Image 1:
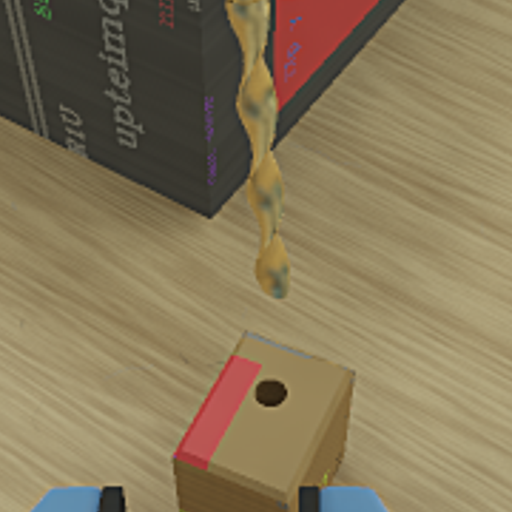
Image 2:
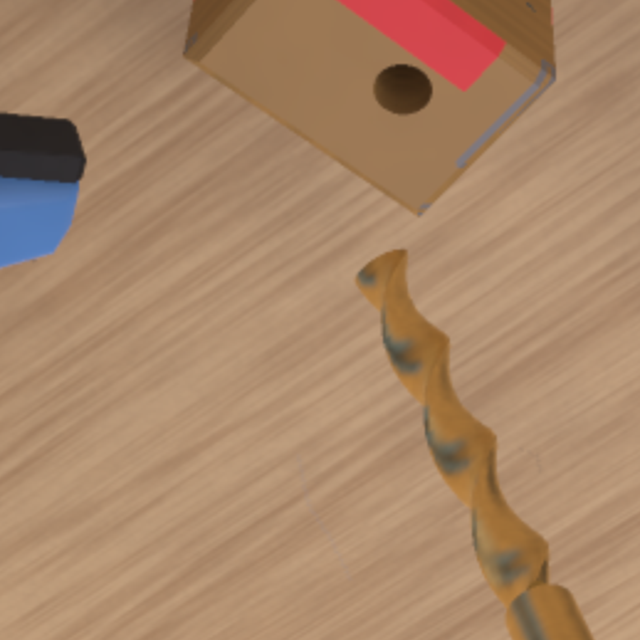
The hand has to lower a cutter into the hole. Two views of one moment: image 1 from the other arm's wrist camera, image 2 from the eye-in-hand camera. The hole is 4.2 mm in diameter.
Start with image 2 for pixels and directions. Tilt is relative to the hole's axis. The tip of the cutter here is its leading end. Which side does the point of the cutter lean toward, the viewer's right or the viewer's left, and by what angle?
The viewer's left, 16°
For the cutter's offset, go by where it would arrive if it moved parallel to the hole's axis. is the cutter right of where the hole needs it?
no
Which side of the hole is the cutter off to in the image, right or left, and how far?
Left, 1.0 mm
